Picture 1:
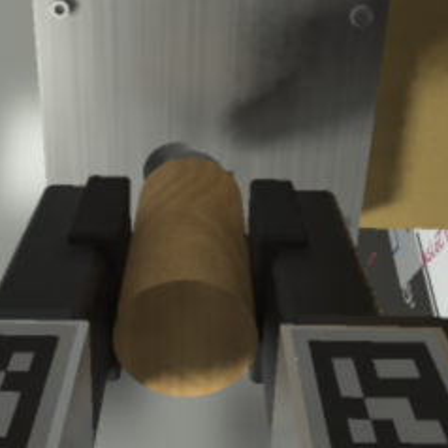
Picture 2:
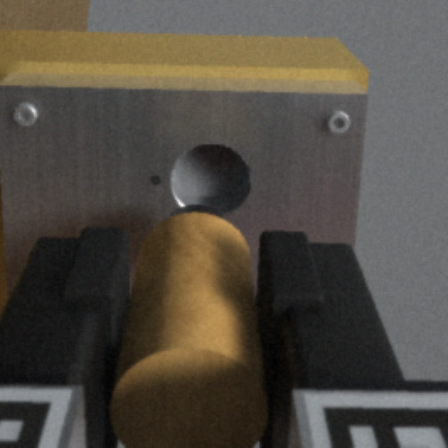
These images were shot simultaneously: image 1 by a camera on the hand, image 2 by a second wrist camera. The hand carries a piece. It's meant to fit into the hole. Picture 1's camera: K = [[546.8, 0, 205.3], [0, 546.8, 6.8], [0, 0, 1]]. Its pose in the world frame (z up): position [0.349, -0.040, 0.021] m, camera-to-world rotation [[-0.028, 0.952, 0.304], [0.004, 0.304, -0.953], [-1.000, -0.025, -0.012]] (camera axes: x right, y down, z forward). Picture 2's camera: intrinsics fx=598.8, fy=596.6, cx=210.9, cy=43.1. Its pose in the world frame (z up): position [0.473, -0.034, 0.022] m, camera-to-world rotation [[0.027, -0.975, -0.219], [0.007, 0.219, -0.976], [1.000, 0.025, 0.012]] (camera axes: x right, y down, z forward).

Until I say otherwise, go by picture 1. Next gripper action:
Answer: Swing the piece's rear end 3 degrees further from the camera, pivoting on its leading end. Move the piece 2.6 mm to the left and 6.0 mm further from the camera. Then push it straight in.
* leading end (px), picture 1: [191, 179]
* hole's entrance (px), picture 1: [179, 173]
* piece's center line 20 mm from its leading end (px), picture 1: [188, 248]
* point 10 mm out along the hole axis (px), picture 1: [177, 203]
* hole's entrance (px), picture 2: [211, 180]
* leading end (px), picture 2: [195, 235]
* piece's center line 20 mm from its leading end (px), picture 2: [192, 312]
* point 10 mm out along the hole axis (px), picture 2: [211, 205]
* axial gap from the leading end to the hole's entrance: 10.3 mm
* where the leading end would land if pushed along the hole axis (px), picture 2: [196, 208]
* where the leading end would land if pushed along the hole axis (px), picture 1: [192, 150]
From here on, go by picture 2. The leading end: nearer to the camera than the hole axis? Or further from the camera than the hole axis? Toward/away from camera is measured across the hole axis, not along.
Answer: further
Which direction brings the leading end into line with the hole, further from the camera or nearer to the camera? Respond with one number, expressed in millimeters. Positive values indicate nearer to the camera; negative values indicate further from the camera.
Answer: 5.9
